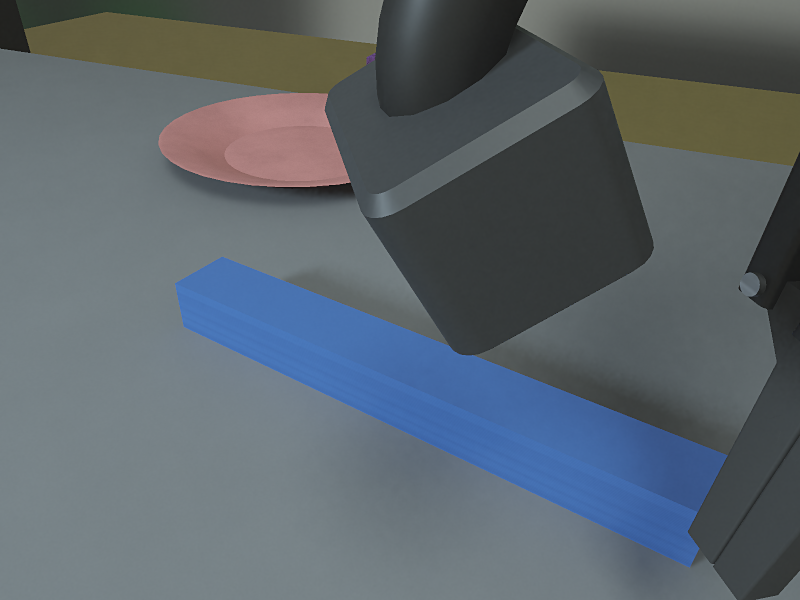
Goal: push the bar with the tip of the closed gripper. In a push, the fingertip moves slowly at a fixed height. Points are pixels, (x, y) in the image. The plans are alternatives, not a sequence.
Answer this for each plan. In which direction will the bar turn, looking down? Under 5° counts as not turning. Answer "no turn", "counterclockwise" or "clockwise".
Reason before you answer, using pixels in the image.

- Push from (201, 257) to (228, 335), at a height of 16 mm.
Center of mass: (407, 379)
Looking along the push, its line passes 58 mm right of the center of mass.
Pushing on the right turns it counterclockwise.
Answer: counterclockwise

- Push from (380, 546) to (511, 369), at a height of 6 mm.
Center of mass: (407, 379)
Looking along the push, its line passes 28 mm right of the center of mass.
Pushing on the right turns it counterclockwise.
Answer: counterclockwise

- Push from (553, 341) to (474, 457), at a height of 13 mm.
Center of mass: (407, 379)
Looking along the push, its line passes 39 mm left of the center of mass.
Pushing on the left turns it clockwise.
Answer: clockwise

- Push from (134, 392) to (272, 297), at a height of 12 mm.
Center of mass: (407, 379)
Looking along the push, its line passes 79 mm left of the center of mass.
Pushing on the left turns it clockwise.
Answer: clockwise

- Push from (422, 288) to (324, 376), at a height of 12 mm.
Center of mass: (407, 379)
Looking along the push, its line passes 27 mm right of the center of mass.
Pushing on the right turns it counterclockwise.
Answer: counterclockwise

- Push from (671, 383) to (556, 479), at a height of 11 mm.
Center of mass: (407, 379)
Looking along the push, its line passes 66 mm left of the center of mass.
Pushing on the left turns it clockwise.
Answer: clockwise

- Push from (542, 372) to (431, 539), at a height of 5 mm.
Center of mass: (407, 379)
Looking along the push, its line passes 40 mm left of the center of mass.
Pushing on the left turns it clockwise.
Answer: clockwise
